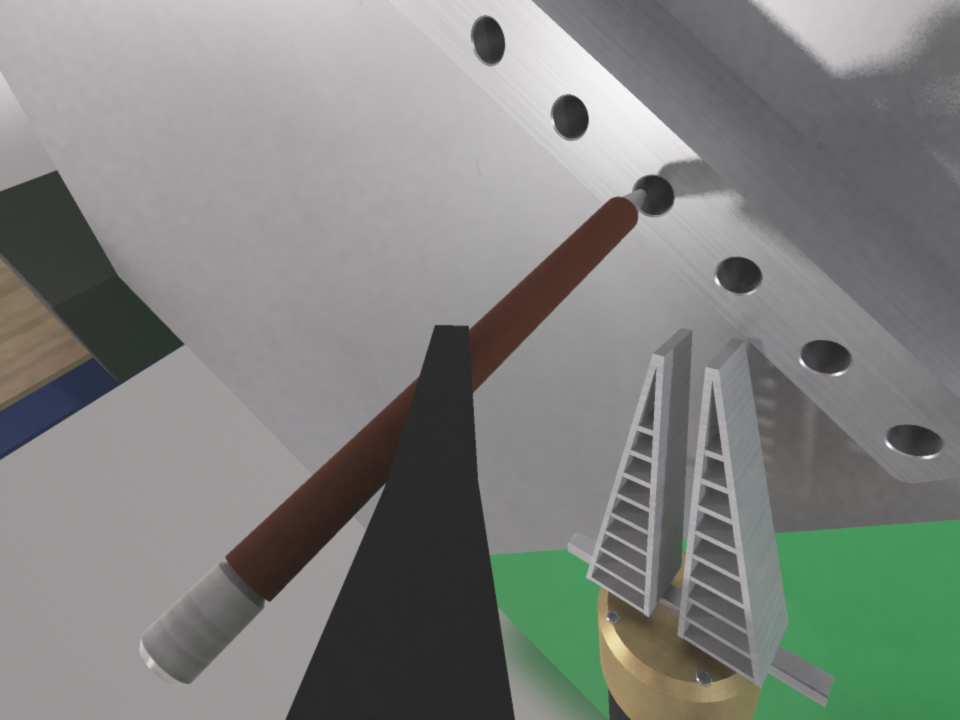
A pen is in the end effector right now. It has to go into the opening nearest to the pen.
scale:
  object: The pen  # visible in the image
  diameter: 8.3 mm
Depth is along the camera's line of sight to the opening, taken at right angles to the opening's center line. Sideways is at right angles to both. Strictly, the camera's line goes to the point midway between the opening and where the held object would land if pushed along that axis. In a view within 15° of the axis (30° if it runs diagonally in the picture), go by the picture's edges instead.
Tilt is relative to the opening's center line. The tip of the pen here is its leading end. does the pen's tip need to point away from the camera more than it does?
yes
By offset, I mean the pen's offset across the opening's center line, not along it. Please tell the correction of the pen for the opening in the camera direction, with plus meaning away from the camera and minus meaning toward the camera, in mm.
+2.4 mm
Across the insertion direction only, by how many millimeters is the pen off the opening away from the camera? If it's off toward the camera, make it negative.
-2.4 mm
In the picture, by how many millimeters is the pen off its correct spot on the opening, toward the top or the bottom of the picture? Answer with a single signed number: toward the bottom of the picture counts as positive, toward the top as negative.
-2.3 mm
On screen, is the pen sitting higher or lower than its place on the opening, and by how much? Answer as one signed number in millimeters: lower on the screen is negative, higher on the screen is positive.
+2.3 mm
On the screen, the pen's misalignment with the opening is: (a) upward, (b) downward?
(a) upward
